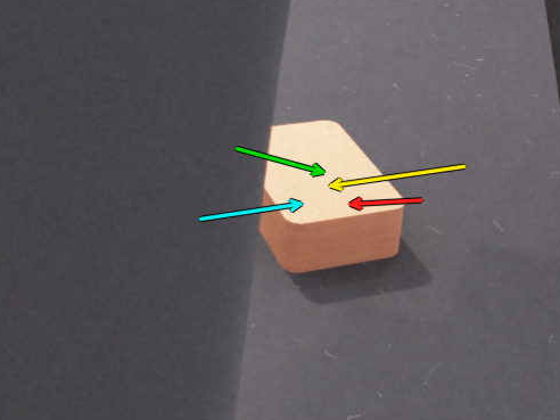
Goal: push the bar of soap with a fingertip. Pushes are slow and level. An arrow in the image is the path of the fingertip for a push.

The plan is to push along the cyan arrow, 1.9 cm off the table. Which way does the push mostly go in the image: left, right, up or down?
right

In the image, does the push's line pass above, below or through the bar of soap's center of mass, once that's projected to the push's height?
Below it

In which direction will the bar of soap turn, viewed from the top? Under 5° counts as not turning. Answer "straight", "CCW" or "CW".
CCW
